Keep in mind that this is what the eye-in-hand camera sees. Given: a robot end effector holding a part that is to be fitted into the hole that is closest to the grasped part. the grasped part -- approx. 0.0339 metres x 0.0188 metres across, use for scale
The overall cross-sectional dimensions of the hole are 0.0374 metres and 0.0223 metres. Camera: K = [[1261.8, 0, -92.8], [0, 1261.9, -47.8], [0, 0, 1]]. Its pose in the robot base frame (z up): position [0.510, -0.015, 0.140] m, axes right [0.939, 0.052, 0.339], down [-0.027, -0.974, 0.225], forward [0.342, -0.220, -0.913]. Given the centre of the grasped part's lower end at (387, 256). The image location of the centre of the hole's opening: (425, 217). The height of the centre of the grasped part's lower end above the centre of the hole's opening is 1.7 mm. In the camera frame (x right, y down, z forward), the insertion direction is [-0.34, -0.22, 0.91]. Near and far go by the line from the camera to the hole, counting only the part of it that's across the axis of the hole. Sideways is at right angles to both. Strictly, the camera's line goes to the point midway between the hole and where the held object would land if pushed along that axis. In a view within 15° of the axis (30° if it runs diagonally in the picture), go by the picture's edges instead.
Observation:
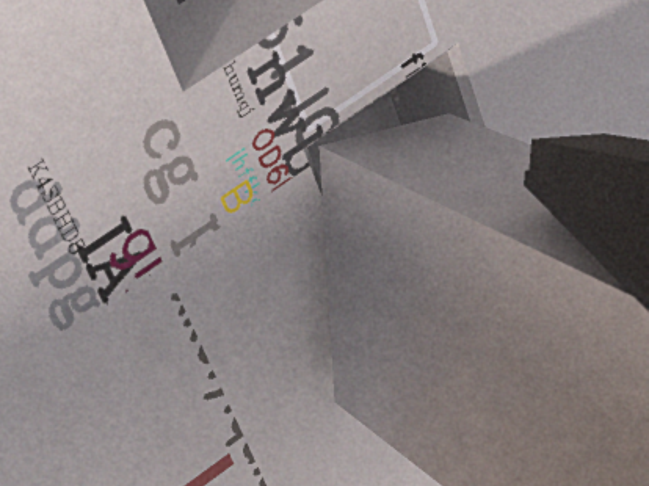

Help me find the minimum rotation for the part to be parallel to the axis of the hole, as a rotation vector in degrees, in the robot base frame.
[4, 2, 0]
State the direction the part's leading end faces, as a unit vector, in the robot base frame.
[0.04, -0.08, -1.00]
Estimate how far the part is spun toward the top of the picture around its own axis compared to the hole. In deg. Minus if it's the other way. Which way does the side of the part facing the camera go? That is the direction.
21
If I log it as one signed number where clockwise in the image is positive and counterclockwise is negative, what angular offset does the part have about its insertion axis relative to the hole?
21°
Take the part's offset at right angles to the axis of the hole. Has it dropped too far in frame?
Yes
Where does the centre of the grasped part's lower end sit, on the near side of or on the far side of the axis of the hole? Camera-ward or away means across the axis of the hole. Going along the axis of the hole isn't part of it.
Near side
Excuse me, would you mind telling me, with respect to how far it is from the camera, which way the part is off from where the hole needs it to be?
Too near the camera
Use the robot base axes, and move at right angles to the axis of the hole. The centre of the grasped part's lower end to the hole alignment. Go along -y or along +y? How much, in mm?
3.6 mm +y
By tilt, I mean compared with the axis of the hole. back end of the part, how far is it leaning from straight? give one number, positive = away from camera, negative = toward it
-4°
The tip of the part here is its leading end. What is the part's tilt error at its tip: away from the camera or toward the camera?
The tip is off by 4° away from the camera.
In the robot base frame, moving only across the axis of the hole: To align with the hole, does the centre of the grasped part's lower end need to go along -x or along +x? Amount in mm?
6.9 mm +x
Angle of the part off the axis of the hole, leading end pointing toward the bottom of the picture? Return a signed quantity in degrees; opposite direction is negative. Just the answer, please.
3
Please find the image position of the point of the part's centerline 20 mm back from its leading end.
(507, 324)
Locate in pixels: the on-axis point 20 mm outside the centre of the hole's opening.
(552, 291)
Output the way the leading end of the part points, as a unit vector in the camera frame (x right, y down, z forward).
[-0.30, -0.15, 0.94]
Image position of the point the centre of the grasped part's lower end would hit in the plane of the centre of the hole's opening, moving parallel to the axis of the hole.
(377, 249)
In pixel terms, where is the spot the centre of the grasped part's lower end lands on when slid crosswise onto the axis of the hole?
(435, 223)
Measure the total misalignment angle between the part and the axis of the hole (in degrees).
5
